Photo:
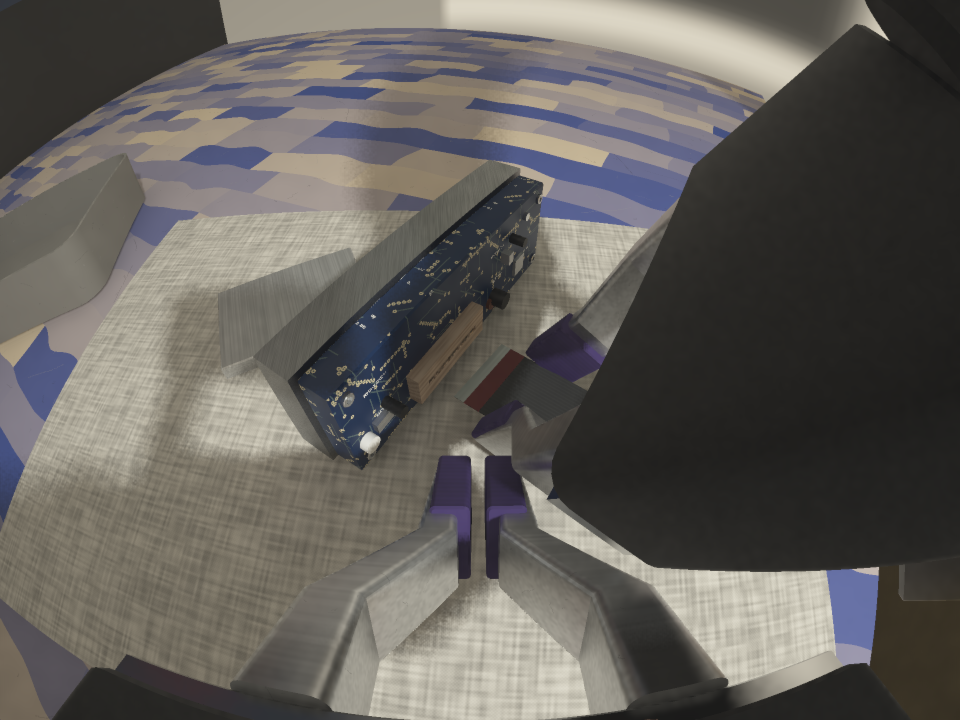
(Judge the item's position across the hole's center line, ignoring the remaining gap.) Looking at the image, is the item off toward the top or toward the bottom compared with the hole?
It's off toward the bottom of the image.
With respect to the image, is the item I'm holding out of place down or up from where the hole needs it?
down
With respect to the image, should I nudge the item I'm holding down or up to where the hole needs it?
up
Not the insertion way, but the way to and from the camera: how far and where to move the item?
1.8 mm farther from the camera
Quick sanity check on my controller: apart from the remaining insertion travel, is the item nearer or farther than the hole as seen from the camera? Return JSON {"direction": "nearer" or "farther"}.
{"direction": "nearer"}
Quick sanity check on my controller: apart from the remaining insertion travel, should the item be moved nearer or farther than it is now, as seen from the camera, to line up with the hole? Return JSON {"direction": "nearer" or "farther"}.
{"direction": "farther"}
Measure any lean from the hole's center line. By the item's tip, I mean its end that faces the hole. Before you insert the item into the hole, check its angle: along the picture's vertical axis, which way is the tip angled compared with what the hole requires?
Up
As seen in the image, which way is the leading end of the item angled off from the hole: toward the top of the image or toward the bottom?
top
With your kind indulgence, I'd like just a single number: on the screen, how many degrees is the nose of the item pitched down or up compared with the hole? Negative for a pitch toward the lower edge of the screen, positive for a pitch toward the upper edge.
+4°
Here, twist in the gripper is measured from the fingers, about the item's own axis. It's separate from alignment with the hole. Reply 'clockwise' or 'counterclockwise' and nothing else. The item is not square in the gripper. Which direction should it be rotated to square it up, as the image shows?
counterclockwise
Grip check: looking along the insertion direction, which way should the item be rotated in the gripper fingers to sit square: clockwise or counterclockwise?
Counterclockwise
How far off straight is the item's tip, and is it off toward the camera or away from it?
2°, away from the camera
